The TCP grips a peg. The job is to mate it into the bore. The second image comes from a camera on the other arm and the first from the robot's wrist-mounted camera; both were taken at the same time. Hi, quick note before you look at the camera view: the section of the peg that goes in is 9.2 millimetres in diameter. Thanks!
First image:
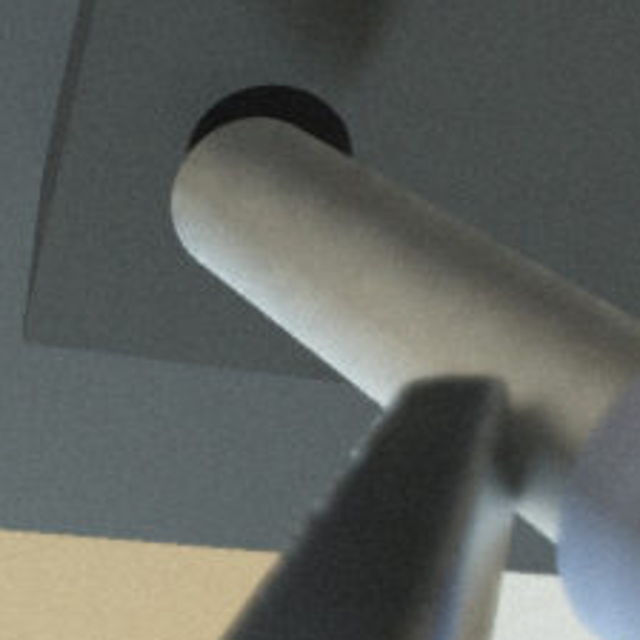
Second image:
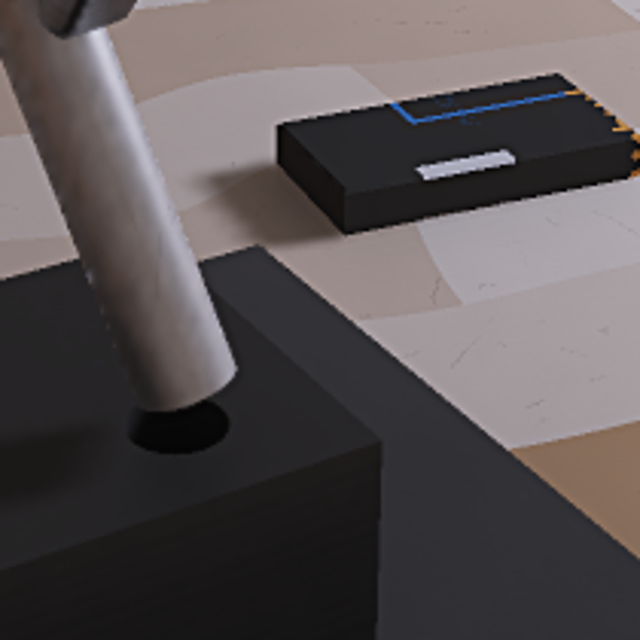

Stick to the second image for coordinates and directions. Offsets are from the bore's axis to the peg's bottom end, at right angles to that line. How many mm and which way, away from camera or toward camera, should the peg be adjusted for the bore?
0.9 mm away from the camera.

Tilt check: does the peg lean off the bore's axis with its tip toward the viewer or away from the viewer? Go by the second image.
toward

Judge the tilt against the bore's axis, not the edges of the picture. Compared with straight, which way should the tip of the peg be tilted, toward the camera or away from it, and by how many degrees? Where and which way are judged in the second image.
Away from the camera, 10°

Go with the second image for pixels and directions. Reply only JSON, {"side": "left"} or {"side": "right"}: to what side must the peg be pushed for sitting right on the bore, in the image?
{"side": "left"}

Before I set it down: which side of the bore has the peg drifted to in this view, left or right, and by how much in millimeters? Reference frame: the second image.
Right, 1.0 millimeters

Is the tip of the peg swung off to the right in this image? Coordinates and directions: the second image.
Yes.

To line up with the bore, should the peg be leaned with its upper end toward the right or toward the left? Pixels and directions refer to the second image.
Its upper end should be leaned toward the right.
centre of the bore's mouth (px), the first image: (270, 159)
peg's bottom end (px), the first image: (251, 196)
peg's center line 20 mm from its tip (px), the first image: (415, 305)
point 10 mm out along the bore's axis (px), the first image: (282, 235)
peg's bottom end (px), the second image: (186, 384)
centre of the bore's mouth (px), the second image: (176, 424)
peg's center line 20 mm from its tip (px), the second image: (107, 180)
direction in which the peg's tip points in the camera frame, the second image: [0.34, 0.91, 0.25]
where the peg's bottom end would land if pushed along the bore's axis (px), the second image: (187, 429)
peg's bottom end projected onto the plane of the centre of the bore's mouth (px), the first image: (247, 161)
